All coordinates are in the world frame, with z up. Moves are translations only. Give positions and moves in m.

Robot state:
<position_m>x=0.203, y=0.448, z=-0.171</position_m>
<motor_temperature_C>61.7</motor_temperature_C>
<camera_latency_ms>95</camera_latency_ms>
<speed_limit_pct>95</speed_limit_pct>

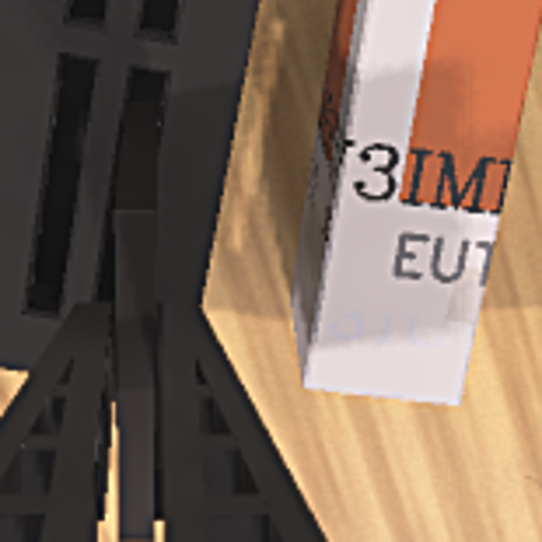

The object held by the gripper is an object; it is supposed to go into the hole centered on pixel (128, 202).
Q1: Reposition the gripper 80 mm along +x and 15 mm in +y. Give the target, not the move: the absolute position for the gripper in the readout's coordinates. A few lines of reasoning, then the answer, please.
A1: Now at x=0.203, y=0.448, z=-0.171
Move by x=0.080, y=0.015, z=0.000
x: 0.203 + 0.080 = 0.283
y: 0.448 + 0.015 = 0.463
z: -0.171 + 0.000 = -0.171
So: x=0.283, y=0.463, z=-0.171
